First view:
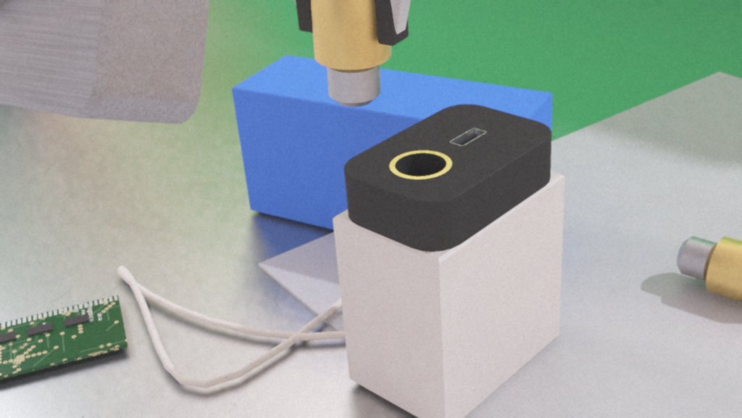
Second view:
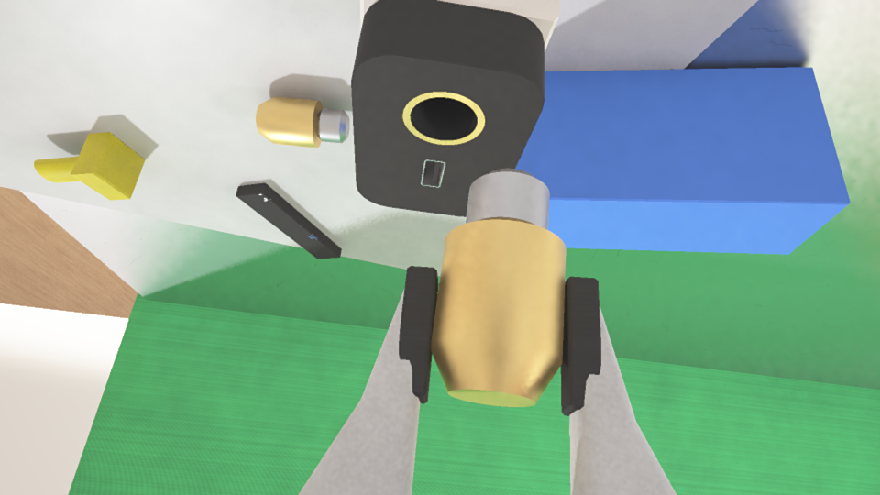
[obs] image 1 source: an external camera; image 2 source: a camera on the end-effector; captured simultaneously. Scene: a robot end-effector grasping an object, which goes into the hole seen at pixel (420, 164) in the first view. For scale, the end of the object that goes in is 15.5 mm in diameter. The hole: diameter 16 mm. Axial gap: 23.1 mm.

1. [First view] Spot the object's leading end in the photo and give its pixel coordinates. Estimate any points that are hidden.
[354, 99]
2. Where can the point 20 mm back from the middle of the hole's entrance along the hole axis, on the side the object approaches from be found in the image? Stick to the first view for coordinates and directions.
[417, 104]
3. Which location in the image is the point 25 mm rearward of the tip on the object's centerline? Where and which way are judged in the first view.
[351, 18]
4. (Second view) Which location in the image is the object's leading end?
[510, 183]
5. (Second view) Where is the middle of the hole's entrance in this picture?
[443, 120]
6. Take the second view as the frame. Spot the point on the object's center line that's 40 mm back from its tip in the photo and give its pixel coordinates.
[492, 390]
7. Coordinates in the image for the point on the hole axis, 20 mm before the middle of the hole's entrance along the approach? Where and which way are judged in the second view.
[436, 193]
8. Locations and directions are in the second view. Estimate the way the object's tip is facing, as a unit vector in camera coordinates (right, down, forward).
[0.13, -0.90, 0.41]
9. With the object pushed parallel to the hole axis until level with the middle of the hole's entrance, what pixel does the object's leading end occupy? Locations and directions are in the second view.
[513, 92]
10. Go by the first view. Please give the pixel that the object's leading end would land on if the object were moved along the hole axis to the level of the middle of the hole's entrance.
[360, 168]
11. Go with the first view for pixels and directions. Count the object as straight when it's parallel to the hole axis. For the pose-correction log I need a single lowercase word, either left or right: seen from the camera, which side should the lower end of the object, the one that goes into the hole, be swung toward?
right
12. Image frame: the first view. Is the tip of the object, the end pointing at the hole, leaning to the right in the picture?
No
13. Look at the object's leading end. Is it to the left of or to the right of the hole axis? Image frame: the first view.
Left
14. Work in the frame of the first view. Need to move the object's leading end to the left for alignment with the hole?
No
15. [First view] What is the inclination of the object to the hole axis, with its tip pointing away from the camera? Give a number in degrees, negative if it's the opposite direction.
1.5
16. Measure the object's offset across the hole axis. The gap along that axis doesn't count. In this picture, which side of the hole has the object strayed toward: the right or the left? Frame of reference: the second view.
It has strayed toward the right.
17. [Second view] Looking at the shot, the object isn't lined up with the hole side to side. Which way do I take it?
Left
